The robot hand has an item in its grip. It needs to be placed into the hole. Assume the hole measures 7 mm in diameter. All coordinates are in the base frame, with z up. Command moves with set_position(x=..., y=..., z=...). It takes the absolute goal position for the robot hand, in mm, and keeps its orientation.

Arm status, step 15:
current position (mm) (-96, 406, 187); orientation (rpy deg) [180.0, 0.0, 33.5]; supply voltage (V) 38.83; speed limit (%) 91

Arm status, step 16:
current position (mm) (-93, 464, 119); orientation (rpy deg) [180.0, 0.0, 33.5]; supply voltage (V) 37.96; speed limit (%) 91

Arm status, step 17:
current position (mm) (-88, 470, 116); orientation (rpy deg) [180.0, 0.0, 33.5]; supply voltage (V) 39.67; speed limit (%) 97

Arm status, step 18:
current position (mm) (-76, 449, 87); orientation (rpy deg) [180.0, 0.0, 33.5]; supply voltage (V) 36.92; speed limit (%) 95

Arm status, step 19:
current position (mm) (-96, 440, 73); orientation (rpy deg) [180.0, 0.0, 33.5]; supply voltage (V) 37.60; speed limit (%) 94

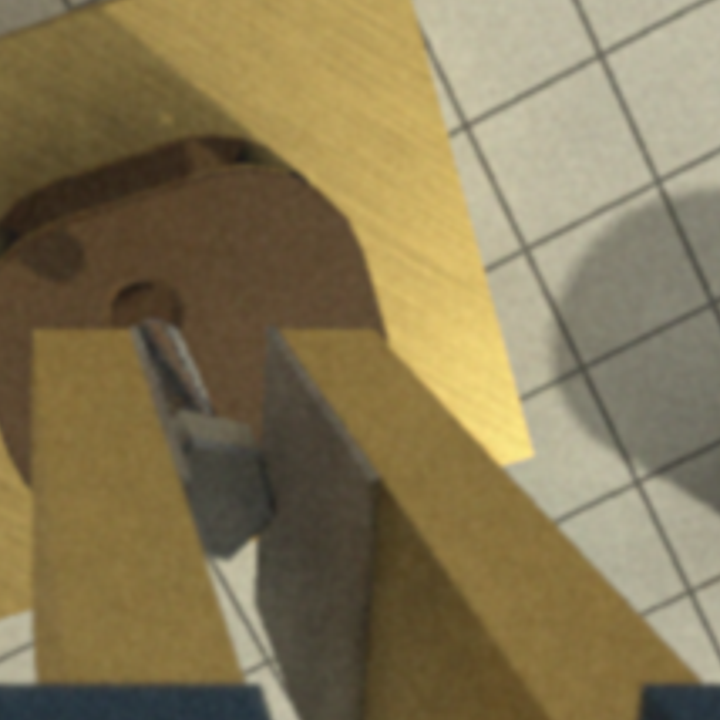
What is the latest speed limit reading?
94%

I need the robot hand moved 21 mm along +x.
set_position(x=-75, y=440, z=73)
